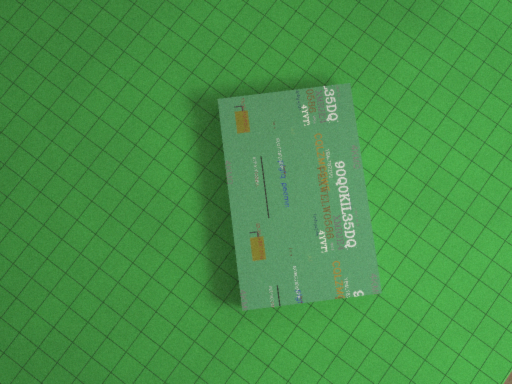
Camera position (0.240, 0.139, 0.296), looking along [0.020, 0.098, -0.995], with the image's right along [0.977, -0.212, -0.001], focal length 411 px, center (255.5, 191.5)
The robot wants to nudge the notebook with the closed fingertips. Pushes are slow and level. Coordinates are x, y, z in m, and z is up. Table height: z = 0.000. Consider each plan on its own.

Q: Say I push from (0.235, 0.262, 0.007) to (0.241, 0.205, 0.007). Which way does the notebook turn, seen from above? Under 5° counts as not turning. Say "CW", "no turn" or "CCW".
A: CCW

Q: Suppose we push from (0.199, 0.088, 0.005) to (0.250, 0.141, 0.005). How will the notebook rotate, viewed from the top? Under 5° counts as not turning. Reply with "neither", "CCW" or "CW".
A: CCW

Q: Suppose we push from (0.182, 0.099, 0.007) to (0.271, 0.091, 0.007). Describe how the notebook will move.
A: It slides, and turns counterclockwise by about 30° (seen from above).

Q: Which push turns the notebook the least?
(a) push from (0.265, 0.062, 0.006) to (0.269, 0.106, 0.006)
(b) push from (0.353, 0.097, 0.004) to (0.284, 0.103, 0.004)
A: (a)

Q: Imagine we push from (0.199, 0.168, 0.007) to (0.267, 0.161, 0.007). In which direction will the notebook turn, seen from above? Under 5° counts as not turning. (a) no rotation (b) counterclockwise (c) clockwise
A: a

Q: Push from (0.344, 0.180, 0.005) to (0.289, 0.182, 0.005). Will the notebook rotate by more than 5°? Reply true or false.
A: true

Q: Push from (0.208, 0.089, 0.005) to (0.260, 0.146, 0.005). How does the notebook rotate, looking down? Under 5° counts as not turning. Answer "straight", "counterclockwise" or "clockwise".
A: counterclockwise

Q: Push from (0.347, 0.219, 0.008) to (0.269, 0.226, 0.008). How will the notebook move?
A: It slides, and turns counterclockwise by about 30° (seen from above).

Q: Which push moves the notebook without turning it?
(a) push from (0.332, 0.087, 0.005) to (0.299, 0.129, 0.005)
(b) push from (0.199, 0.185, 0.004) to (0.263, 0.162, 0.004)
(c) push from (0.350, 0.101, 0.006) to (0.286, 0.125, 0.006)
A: (b)
